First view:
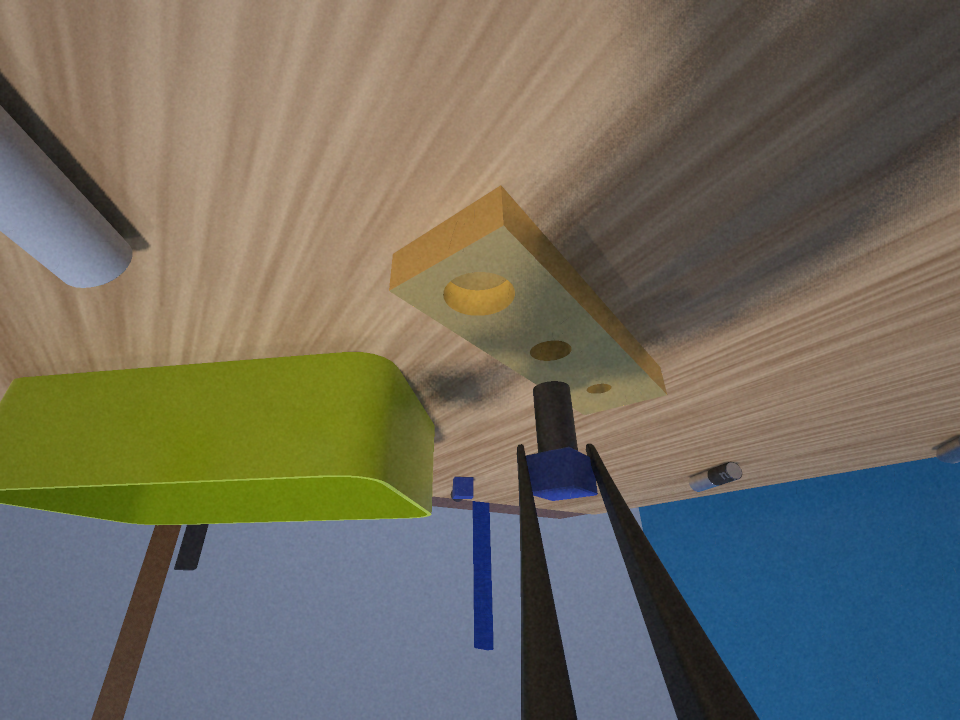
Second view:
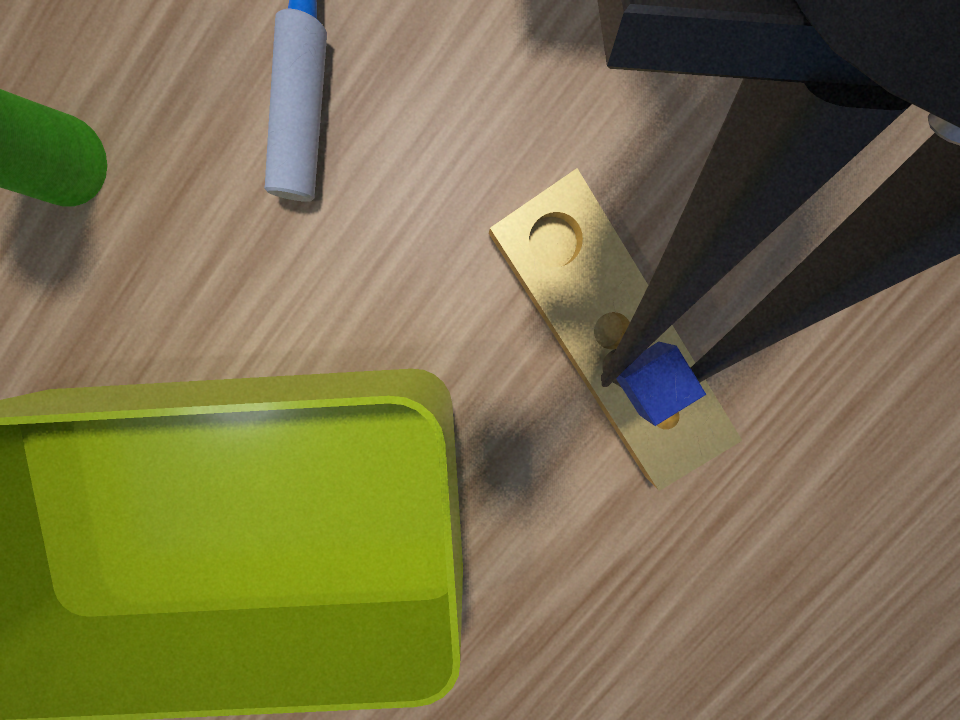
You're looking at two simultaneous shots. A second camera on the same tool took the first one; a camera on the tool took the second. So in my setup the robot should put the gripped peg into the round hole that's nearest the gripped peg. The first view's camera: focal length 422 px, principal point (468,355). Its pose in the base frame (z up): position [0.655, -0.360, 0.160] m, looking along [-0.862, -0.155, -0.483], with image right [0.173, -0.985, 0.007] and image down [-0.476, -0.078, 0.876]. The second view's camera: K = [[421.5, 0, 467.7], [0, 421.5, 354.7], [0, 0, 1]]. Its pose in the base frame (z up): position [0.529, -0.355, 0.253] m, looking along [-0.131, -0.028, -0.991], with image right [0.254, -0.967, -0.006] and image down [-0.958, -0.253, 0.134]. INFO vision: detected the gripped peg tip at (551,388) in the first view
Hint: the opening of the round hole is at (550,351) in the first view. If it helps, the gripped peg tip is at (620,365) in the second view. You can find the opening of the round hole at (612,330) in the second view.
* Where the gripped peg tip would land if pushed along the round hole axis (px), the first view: (548,367)
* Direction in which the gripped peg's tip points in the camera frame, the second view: [0.01, -0.13, 0.99]
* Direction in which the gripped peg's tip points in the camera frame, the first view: [0.00, -0.88, 0.48]
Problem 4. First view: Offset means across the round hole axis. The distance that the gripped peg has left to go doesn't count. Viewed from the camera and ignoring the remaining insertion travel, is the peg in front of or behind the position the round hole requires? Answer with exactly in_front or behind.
behind
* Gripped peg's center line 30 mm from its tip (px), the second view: (654,381)
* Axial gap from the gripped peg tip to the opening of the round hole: 9 mm
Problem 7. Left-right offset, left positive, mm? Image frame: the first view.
1 mm
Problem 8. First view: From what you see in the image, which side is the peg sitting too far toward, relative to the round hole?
The left
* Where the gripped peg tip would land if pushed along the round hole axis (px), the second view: (612,362)
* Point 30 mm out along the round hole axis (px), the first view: (559,432)
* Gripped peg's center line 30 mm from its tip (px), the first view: (559,469)
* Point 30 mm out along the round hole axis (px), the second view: (643,338)
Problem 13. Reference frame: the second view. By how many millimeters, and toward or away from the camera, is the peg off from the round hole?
4 mm away from the camera.
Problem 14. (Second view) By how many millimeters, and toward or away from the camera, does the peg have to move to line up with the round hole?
4 mm toward the camera.
